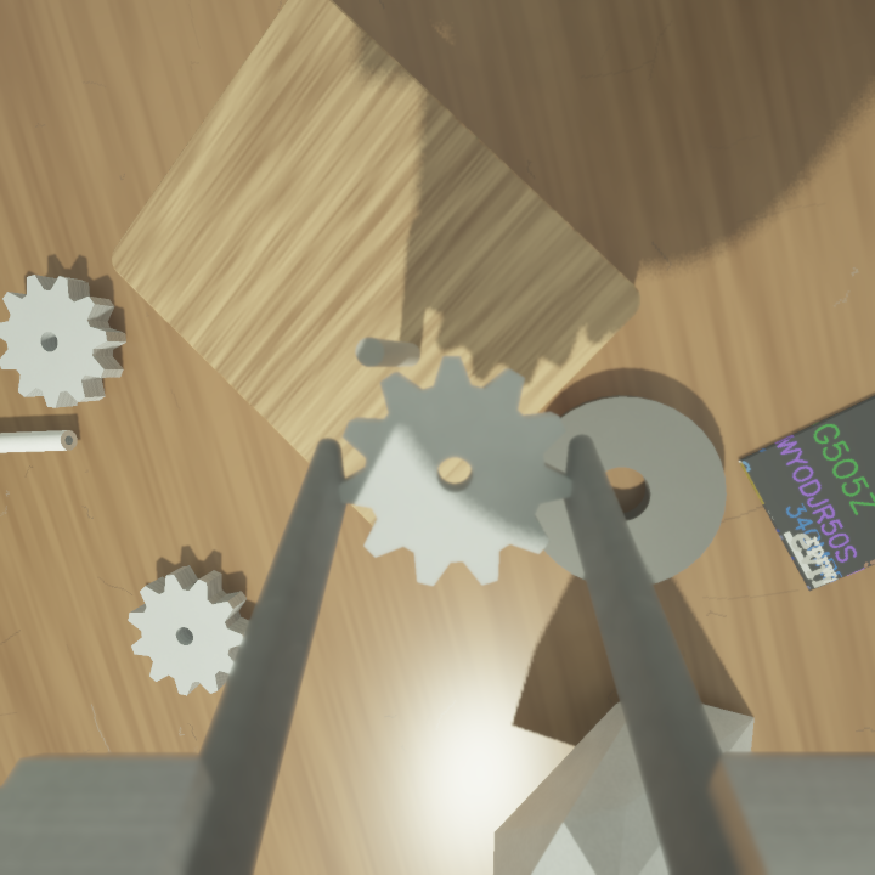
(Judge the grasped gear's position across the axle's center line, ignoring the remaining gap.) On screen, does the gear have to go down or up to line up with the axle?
Up
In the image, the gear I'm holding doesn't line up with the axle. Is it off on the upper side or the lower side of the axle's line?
lower
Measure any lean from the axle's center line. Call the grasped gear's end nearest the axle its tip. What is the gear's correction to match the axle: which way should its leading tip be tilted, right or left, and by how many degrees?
Right, 10 degrees
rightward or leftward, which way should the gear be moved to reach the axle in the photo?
leftward
